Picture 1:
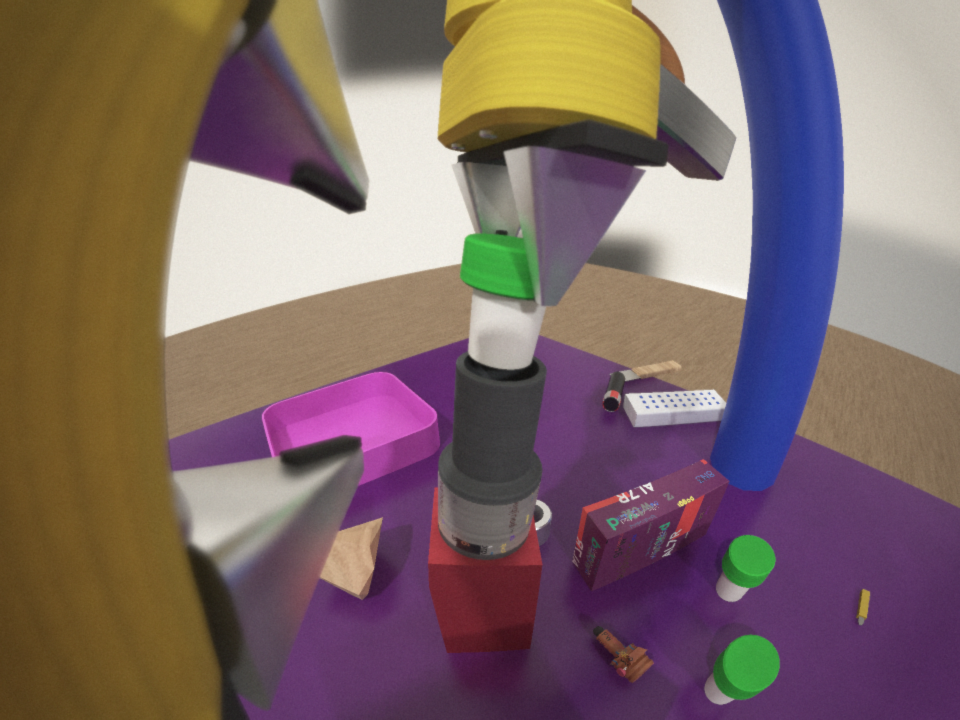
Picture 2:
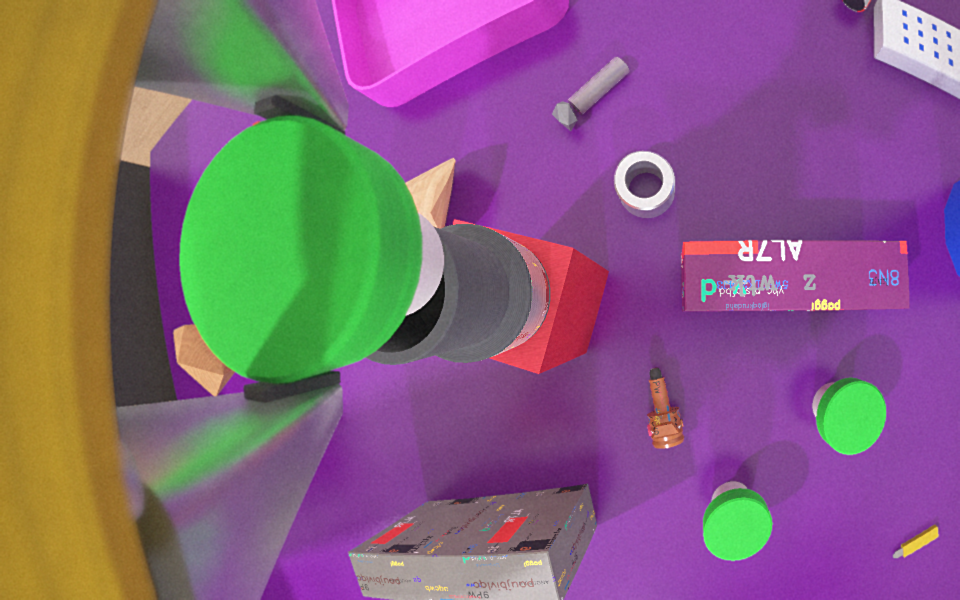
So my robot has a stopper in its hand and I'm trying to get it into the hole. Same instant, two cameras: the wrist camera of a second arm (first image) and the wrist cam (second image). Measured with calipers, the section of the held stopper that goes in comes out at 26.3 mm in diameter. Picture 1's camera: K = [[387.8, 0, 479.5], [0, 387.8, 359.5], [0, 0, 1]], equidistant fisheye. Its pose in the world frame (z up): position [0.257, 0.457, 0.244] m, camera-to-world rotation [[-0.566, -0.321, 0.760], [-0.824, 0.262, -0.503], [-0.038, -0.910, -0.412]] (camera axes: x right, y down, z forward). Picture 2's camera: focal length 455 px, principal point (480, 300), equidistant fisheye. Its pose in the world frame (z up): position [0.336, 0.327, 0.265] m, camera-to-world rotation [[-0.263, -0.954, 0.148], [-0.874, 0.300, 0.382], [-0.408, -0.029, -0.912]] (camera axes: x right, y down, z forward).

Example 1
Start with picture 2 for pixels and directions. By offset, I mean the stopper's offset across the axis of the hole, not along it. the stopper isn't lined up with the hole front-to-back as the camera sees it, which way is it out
forward, toward the camera
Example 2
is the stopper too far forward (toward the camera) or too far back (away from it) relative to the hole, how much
too far forward, 1 mm
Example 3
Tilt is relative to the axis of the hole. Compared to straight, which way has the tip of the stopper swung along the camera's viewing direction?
Away from the camera
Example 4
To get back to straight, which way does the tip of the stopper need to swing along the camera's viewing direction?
Toward the camera
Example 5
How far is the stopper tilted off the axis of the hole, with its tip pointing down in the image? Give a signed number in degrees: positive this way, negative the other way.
-1
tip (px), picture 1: (500, 354)
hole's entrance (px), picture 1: (501, 364)
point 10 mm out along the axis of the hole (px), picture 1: (504, 338)
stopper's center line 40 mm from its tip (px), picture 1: (518, 248)
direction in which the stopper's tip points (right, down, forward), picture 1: [-0.14, 0.90, 0.41]
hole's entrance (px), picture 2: (387, 290)
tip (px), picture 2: (391, 261)
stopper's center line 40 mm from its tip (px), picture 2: (266, 248)
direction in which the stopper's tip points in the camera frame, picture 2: [0.25, -0.03, 0.97]
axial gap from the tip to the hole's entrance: 1 mm
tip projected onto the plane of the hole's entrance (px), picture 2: (393, 261)
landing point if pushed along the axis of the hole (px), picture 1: (499, 356)
